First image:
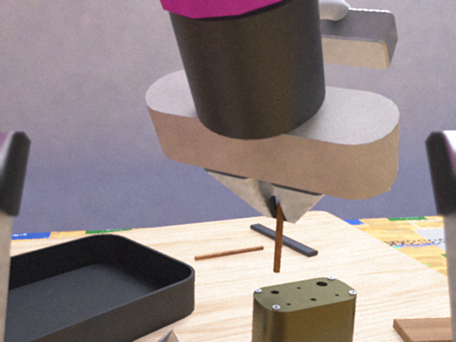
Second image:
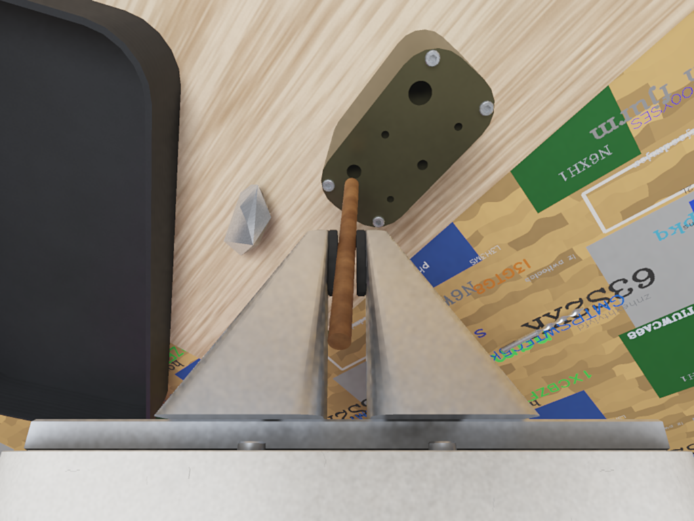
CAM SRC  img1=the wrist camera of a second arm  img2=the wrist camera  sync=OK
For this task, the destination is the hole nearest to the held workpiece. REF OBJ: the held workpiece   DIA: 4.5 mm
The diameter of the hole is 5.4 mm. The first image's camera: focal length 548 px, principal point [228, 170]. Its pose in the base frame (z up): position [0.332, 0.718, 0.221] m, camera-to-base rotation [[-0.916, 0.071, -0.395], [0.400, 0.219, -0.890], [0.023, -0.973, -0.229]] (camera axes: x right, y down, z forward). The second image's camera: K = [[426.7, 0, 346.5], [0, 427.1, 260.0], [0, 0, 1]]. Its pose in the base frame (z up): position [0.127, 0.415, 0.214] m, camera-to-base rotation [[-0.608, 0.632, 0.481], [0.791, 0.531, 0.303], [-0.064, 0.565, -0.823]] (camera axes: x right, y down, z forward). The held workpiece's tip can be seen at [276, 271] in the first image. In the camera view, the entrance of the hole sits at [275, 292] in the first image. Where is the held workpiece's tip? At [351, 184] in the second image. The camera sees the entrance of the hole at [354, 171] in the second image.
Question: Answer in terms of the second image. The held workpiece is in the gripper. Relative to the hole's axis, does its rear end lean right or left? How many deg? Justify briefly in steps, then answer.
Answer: Tip at [351, 184]
50 mm back along its center line: [344, 275]
If it were straight, that would be at [339, 275]
The difference has a component of 4.6 px right
At about 4.34 px/mm, that's 4.6 / 4.34 = 1.1 mm
Its rear end leans asin(1.1 / 50) = 1° that way, so its tip points left
Final answer: Right, 1°

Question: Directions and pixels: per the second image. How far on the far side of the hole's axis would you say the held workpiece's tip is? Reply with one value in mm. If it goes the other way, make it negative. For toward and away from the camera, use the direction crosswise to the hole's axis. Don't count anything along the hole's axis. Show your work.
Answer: The second image: tip at [351, 184], hole at [354, 171]
The first image: tip at [276, 271], hole at [275, 292]
Let g be the gap along the axis, d the offset away from the second image's camera, and s the offset to the right in the second image
s ≈ -0.2 mm
In the second image it looks 4.2 mm out along the axis: 0.39 g + 0.92 d = 4.2
In the first image it looks 12.4 mm out along the axis: 0.9 g - 0.38 d - 0.21 s = 12.4
Solving: g = 13.3 mm, d = -1.1 mm
Final answer: -1.1
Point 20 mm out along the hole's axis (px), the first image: [276, 261]
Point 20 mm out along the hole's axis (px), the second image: [350, 196]
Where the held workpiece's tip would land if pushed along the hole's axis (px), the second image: [353, 168]
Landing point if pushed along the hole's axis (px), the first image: [275, 291]

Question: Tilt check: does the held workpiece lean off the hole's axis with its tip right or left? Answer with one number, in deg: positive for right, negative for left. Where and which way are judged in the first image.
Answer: -1
